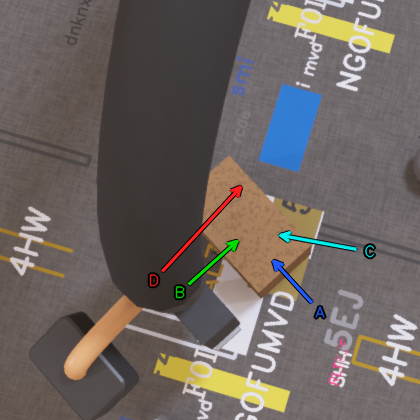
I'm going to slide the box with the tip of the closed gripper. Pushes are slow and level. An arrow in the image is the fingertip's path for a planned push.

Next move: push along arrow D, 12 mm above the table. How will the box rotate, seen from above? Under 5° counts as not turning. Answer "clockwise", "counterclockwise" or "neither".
clockwise
